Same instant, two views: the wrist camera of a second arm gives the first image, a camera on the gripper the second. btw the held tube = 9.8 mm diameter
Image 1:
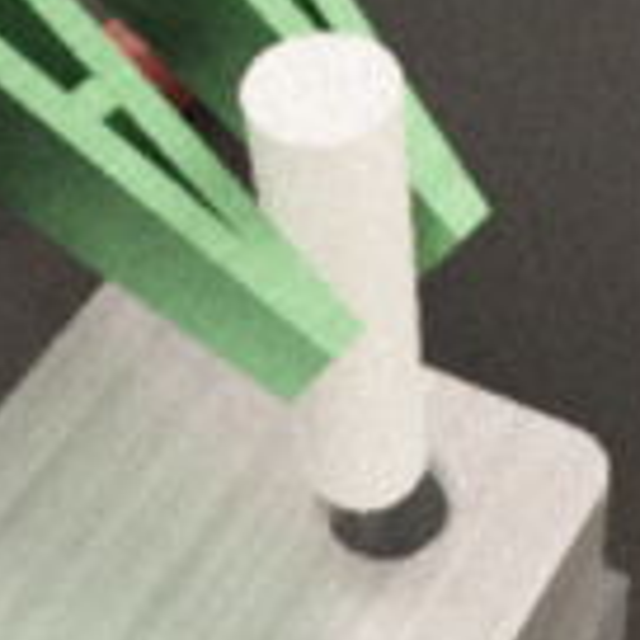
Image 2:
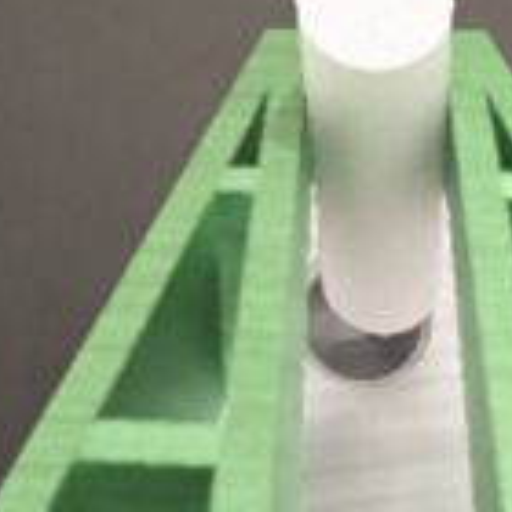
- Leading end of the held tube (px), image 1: (364, 463)
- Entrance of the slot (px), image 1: (385, 500)
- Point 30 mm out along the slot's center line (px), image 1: (357, 264)
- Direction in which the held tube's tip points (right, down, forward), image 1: [0.08, 0.59, 0.81]
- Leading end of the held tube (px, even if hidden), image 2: (380, 278)
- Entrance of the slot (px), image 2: (361, 313)
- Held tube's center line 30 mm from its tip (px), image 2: (376, 86)
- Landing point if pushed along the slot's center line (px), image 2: (380, 315)
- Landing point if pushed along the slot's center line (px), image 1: (371, 513)
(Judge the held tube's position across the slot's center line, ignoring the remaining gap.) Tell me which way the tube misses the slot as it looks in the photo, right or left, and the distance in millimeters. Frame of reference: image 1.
Left, 1.3 millimeters
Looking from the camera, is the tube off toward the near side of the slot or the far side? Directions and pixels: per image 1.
Near side
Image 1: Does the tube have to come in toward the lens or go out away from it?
out
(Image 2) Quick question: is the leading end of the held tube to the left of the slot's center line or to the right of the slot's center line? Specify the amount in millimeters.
Right, 1.7 mm
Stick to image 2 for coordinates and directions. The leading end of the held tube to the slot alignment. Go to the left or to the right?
Left
